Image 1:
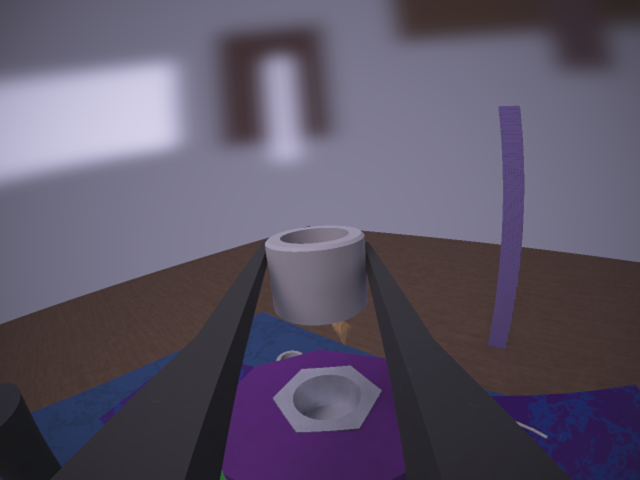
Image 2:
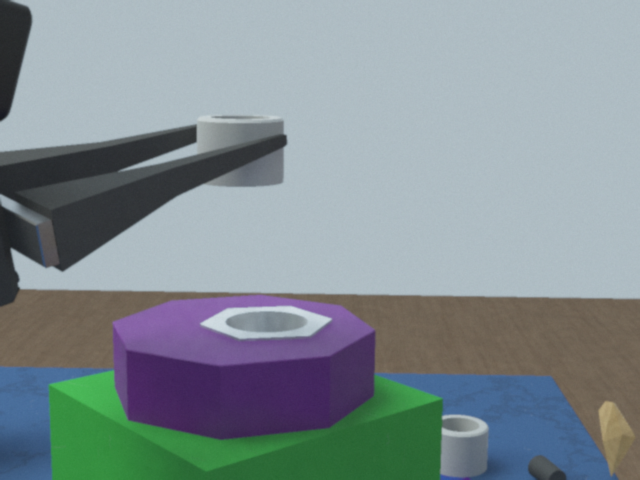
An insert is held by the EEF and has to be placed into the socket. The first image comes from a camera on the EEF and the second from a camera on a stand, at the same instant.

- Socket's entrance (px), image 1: [326, 395]
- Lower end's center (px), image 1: [320, 302]
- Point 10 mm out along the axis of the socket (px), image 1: [325, 382]
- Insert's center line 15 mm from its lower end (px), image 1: [317, 267]
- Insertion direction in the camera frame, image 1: [0.09, 0.96, 0.26]
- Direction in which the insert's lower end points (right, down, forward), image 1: [0.09, 0.96, 0.26]
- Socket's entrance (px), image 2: [266, 321]
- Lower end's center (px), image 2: [240, 181]
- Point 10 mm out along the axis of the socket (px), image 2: [266, 300]
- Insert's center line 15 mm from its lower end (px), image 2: [240, 147]
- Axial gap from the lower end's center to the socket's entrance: 66.4 mm
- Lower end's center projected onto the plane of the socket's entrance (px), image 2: [241, 328]
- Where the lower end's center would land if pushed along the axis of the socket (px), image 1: [331, 415]

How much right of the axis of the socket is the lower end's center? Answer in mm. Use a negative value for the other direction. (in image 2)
-11.6

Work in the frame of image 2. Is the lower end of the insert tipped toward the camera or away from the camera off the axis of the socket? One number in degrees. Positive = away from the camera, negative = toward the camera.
0

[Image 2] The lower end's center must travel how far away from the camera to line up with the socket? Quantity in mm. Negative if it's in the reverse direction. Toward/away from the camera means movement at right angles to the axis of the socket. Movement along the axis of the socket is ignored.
11.6
